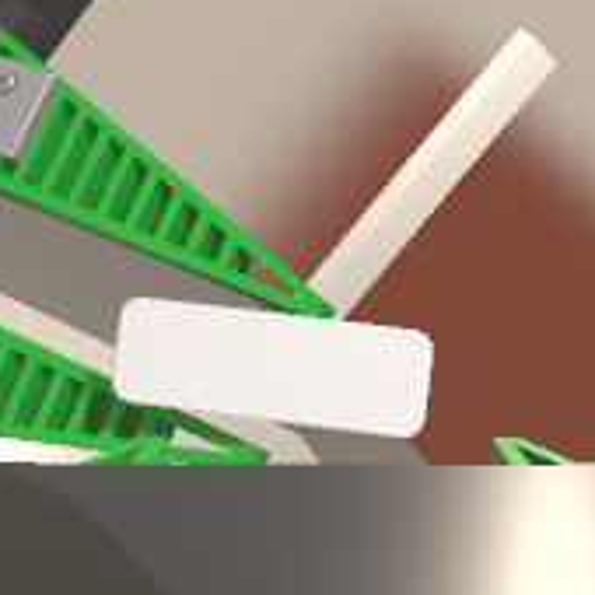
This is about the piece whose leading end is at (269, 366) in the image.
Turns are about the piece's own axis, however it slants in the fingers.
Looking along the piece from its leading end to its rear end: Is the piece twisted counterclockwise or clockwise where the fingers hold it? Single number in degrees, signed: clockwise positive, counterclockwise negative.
-17

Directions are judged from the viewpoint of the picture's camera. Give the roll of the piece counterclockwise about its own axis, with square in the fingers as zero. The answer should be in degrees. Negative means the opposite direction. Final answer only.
+17

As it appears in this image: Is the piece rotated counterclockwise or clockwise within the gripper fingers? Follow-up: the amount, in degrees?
counterclockwise, 17°

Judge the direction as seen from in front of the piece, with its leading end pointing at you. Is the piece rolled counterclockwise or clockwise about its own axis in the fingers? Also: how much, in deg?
counterclockwise, 17°
